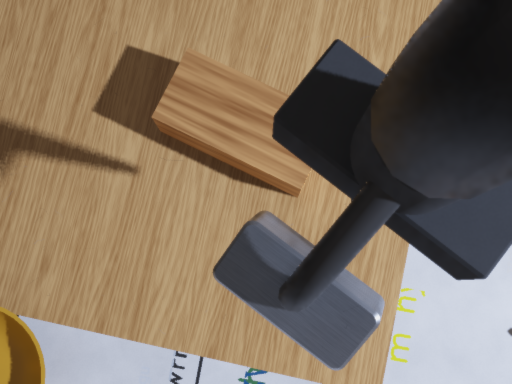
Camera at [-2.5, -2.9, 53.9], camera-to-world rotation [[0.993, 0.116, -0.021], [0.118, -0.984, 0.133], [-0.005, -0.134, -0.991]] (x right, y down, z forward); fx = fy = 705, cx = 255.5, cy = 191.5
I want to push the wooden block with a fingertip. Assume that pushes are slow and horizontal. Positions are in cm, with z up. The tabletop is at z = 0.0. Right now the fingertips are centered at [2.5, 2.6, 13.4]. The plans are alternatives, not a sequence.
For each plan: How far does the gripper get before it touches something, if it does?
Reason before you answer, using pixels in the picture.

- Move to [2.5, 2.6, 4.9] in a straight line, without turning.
Path of the gripper's tip: [356, 202] to [340, 216]
Height above the table: 13.4 cm to 4.9 cm
Nothing is in the way.
Answer: All the way

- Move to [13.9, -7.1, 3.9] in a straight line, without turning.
Path of the gripper's tip: [356, 202] to [489, 377]
Height above the table: 13.4 cm to 3.9 cm
Nothing is in the way.
Answer: All the way
